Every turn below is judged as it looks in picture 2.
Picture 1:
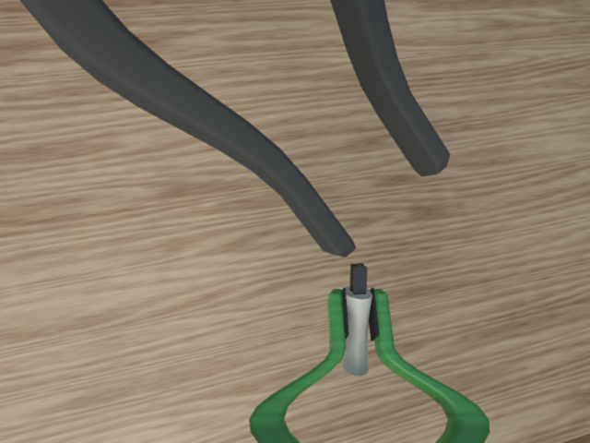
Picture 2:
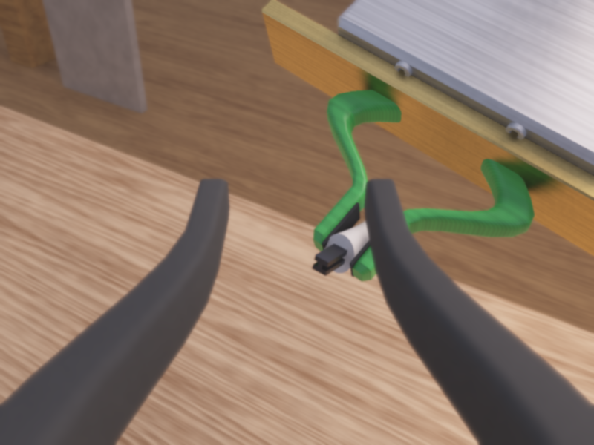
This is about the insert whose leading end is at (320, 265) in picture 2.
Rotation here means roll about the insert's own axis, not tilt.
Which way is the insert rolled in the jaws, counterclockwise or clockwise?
Counterclockwise
